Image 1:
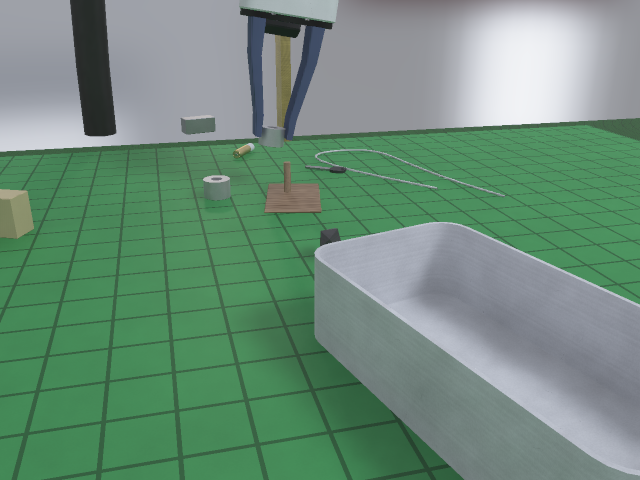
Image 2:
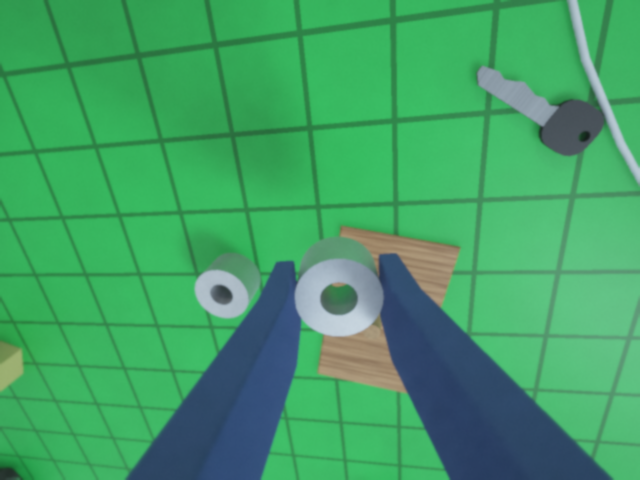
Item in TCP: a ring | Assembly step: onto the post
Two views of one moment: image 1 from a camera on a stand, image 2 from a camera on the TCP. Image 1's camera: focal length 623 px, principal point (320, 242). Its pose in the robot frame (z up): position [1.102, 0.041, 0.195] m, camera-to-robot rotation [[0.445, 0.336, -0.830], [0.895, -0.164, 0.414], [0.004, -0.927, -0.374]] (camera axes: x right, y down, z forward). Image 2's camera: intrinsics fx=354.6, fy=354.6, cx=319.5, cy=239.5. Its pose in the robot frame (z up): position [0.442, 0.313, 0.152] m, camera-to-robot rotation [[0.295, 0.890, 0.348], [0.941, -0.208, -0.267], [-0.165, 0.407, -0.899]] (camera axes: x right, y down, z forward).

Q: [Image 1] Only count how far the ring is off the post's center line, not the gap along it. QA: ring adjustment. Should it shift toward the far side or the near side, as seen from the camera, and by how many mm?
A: Near side, 31.7 mm
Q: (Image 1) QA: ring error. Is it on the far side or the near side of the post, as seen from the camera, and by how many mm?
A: Far side, 31.7 mm
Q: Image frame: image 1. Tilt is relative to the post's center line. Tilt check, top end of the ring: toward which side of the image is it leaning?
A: Right
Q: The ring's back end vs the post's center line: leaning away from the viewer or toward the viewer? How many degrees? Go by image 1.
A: Away, 4°
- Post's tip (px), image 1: (287, 162)
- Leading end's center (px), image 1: (270, 145)
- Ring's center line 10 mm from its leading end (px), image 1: (271, 135)
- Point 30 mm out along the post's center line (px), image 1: (286, 132)
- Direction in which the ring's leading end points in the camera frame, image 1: [-0.13, 0.95, 0.30]
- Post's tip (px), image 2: (371, 332)
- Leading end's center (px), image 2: (337, 271)
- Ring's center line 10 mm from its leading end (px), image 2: (338, 285)
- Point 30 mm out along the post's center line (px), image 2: (368, 389)
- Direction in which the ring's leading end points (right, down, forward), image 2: [0.02, -0.36, 0.93]
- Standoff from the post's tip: 10.7 mm
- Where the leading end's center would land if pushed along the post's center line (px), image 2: (341, 258)
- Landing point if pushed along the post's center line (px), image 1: (271, 154)
